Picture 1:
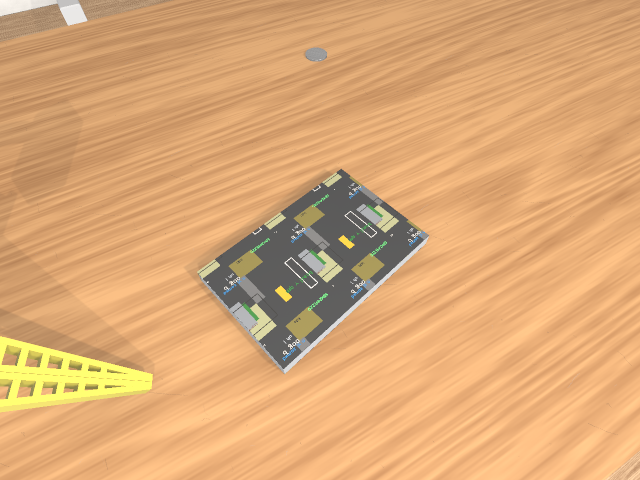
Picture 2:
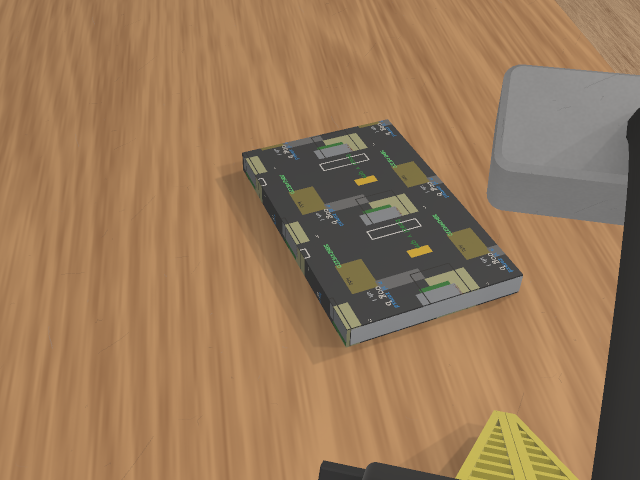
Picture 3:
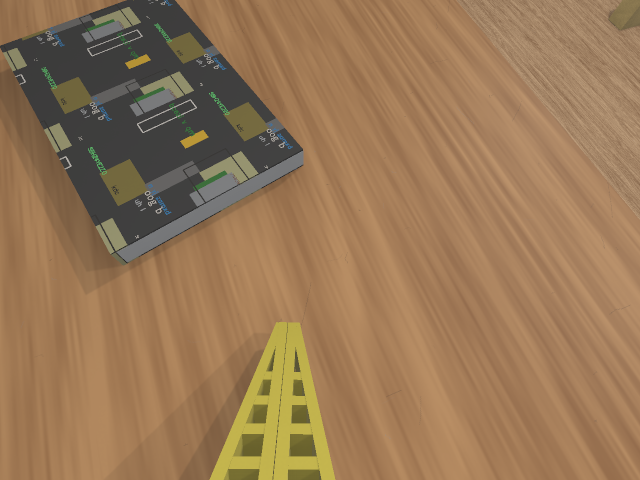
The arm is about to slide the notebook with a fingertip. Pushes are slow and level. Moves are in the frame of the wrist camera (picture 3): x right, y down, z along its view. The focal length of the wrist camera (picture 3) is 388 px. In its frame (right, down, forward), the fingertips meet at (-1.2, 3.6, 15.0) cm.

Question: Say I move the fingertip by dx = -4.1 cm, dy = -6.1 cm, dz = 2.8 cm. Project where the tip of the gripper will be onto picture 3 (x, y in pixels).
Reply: (204, 184)

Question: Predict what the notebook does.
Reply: It slides along with almost no turn.

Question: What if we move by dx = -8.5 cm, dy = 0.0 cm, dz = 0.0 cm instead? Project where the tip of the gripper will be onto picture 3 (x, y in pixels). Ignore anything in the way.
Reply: (67, 332)
